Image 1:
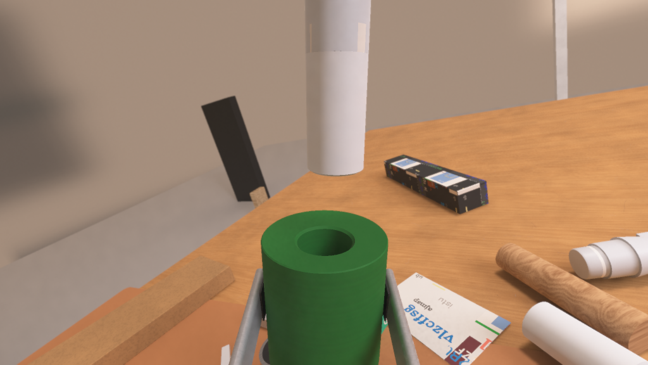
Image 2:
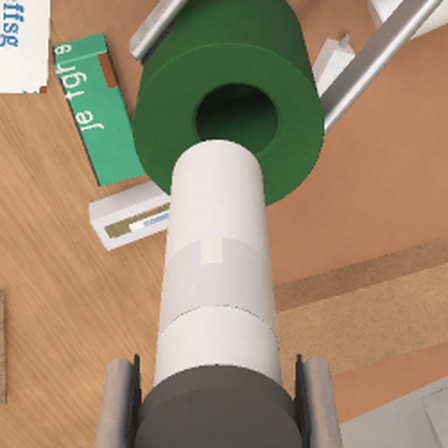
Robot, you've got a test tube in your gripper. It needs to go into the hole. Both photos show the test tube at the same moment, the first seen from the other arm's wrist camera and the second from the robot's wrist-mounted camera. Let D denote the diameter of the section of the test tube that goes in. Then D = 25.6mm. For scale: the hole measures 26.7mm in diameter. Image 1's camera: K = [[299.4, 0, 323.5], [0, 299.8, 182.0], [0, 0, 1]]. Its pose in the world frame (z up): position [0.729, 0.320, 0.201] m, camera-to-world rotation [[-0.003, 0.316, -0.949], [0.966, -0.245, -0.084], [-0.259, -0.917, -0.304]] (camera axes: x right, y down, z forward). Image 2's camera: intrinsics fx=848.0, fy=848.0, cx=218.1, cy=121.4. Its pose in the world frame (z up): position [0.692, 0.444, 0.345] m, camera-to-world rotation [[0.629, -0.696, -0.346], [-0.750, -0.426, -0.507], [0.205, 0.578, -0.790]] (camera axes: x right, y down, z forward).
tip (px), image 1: (335, 169)
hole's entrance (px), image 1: (324, 239)
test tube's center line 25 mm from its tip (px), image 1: (335, 113)
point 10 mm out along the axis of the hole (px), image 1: (324, 220)
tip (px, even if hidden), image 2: (217, 177)
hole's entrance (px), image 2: (236, 123)
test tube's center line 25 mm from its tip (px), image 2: (217, 227)
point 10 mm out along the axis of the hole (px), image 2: (237, 138)
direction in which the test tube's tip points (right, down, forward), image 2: [0.00, -0.45, 0.89]
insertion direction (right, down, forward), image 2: [0.00, -0.45, 0.89]
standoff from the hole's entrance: 34 mm
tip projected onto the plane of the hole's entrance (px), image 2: (217, 124)
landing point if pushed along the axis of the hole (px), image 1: (334, 235)
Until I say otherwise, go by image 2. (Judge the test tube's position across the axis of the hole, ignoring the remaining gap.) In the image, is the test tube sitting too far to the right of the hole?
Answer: No
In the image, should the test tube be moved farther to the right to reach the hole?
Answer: Yes
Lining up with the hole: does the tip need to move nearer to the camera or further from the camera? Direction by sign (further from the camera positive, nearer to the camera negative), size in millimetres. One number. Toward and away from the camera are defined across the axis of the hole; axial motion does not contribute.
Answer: 0
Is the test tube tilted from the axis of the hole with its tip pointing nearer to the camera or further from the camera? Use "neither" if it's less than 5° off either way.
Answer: neither
